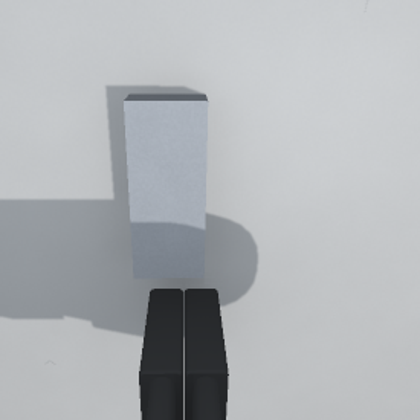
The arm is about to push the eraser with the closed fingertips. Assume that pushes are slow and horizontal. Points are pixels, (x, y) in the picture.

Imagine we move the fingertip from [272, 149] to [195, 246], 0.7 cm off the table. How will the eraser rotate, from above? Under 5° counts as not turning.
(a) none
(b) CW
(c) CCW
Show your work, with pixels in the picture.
In the picture, it goes mostly down.
The center of mass is at [168, 189].
The push's line passes right of the center of mass.
Pushing down, right of the center of mass, turns it clockwise.
Answer: b
